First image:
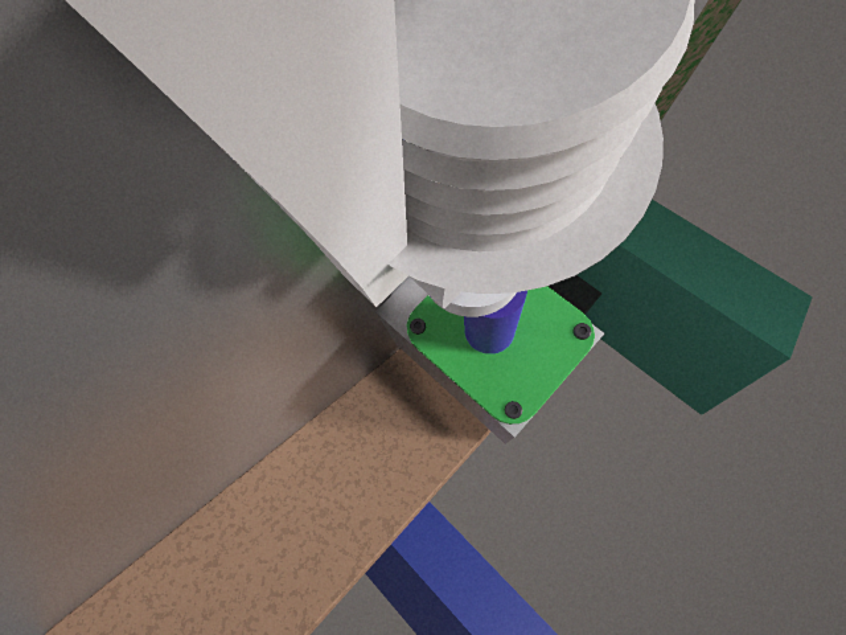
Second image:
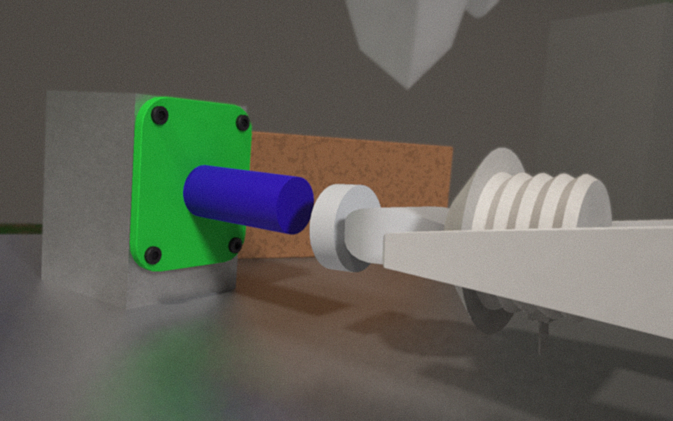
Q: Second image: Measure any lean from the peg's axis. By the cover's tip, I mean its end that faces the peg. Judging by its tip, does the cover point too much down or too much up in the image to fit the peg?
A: down
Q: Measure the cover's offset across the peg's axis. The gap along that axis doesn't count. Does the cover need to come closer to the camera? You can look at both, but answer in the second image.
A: Yes.
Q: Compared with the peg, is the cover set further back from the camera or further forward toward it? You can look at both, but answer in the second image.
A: Further back
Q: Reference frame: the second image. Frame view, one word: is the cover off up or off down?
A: down
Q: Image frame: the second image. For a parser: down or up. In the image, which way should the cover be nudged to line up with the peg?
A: up
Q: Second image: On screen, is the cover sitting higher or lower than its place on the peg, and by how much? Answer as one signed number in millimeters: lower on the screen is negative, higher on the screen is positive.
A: -3.9 mm
